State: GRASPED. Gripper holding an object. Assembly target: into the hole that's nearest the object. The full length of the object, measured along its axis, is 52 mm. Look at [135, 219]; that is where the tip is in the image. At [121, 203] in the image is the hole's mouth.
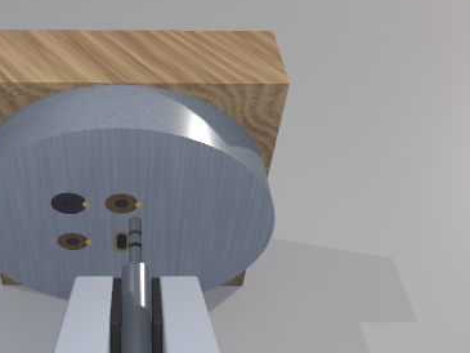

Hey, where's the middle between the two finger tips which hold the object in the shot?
[136, 322]

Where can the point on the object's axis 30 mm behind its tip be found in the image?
[136, 337]

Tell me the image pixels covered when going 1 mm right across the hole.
3.5

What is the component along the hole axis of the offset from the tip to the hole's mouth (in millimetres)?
4.4 mm

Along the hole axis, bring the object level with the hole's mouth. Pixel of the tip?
[135, 205]

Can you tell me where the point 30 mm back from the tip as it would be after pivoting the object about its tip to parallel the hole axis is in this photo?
[134, 337]

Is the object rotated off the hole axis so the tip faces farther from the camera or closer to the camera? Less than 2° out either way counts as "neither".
neither
